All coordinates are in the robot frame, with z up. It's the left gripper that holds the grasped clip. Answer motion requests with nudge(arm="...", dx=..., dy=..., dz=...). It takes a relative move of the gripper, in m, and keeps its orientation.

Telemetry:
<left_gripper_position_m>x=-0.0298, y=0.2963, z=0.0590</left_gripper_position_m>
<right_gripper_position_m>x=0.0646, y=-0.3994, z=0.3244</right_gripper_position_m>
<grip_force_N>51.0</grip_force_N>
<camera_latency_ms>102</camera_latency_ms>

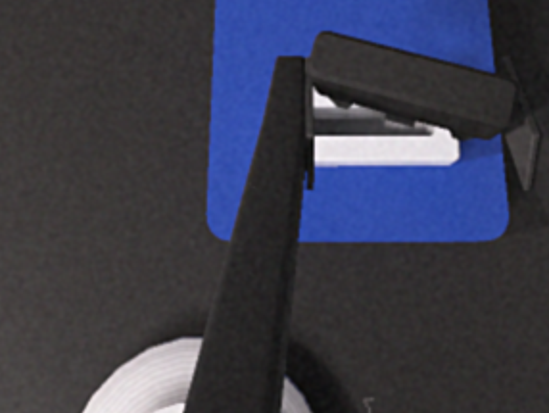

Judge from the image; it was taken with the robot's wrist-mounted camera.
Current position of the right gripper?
x=0.0646, y=-0.3994, z=0.3244

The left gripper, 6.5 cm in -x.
nudge(arm="left", dx=-0.0650, dy=0.0000, dz=0.0000)
